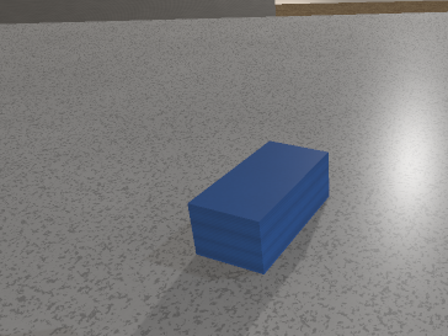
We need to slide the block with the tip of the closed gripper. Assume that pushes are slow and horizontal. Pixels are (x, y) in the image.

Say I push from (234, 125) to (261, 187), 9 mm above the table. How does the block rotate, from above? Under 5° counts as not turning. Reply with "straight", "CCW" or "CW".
CW
